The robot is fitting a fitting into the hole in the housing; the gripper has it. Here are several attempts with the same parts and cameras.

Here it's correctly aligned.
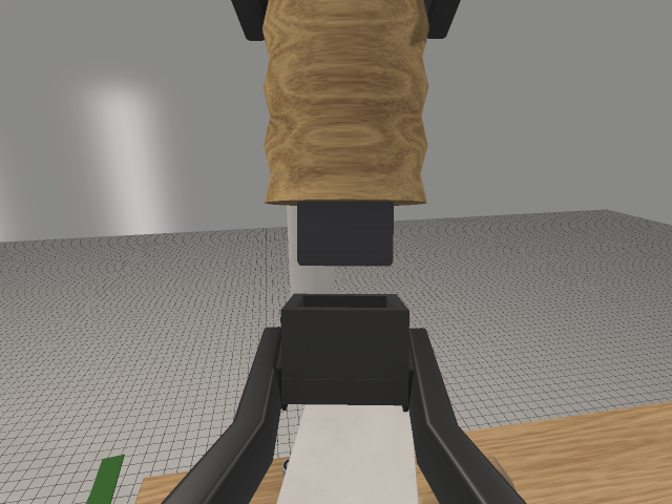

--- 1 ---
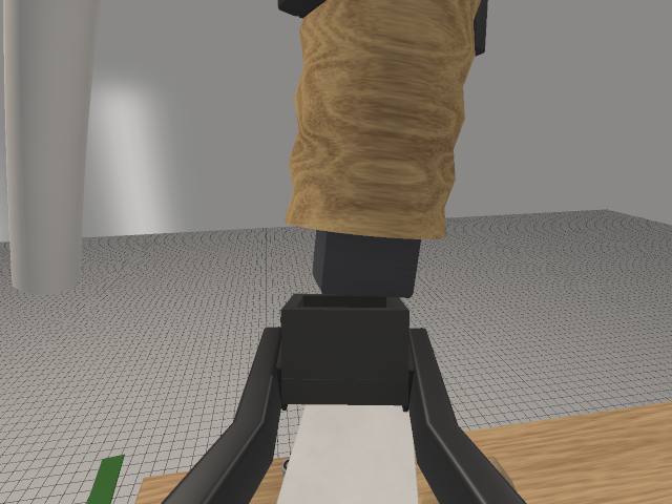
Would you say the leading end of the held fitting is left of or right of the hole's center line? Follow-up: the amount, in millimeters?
4 mm right

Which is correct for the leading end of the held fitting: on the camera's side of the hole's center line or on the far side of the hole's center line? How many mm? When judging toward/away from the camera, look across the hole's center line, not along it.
0 mm

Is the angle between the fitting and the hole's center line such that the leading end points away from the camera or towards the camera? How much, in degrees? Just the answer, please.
7 deg away
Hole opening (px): [345, 301]
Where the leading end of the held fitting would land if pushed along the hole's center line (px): [359, 301]
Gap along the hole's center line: 4 mm
